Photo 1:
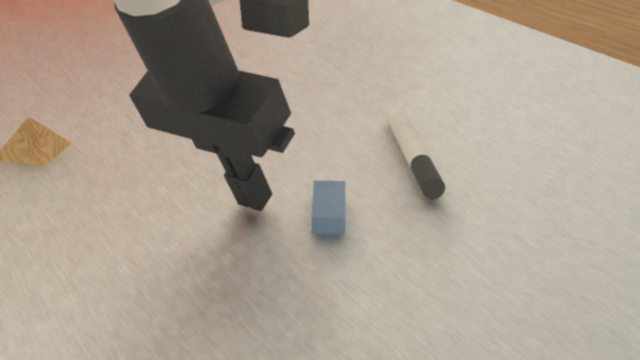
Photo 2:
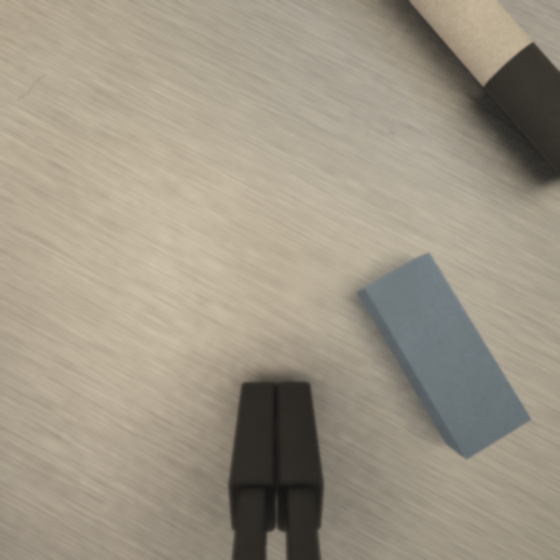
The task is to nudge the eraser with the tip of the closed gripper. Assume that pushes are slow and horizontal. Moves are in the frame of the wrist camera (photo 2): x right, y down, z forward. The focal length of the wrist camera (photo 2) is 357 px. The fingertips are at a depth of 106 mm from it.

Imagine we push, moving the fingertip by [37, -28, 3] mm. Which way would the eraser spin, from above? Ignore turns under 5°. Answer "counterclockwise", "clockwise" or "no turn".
clockwise
